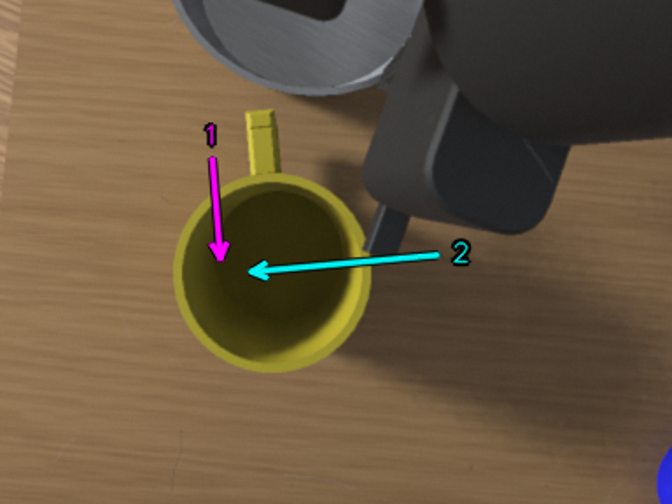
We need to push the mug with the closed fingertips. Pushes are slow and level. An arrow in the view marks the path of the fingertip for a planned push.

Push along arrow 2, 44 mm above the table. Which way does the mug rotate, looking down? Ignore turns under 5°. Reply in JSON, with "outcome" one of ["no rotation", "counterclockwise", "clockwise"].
{"outcome": "clockwise"}
